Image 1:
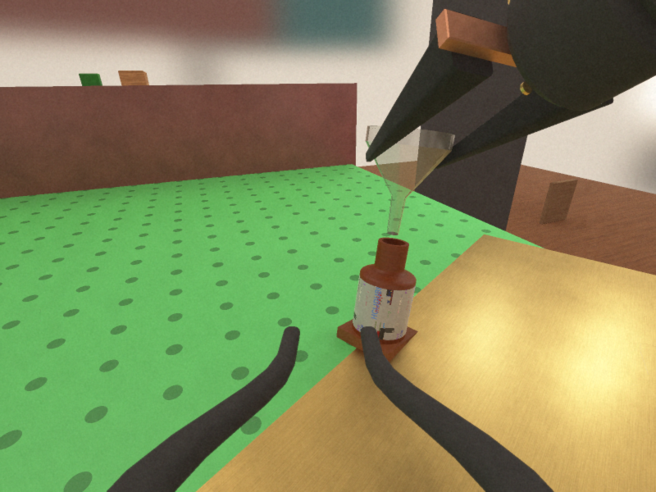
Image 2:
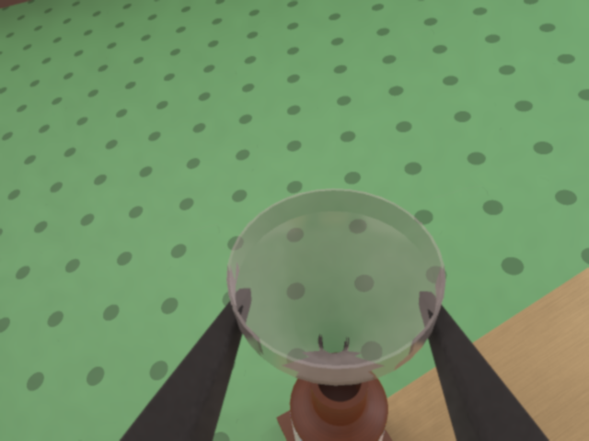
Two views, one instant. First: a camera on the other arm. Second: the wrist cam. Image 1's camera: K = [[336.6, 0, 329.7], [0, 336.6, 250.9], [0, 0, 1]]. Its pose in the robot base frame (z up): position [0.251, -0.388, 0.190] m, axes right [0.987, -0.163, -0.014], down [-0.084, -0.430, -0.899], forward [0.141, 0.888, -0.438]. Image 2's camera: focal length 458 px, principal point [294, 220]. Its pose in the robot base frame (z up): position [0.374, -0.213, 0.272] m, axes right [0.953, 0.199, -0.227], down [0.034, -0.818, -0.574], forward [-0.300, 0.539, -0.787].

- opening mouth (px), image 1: [393, 241]
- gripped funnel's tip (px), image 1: [392, 233]
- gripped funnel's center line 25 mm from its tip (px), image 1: [398, 201]
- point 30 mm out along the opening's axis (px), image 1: [400, 203]
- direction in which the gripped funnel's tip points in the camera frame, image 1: [-0.11, 0.95, 0.30]
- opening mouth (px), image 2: [339, 379]
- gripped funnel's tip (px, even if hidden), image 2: [333, 373]
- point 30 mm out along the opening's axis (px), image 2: [340, 346]
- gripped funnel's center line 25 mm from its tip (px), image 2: [333, 345]
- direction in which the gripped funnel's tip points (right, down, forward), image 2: [0.06, 0.66, 0.75]
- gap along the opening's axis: 6.5 mm
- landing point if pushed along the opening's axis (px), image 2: [333, 379]
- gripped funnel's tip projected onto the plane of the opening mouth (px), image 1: [391, 241]

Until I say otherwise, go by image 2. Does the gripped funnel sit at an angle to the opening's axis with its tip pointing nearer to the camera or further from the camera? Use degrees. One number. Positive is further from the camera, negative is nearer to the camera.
0

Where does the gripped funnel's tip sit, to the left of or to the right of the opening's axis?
left

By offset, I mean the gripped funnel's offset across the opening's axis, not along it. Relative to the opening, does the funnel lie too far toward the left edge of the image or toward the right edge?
It lies too far toward the left edge.
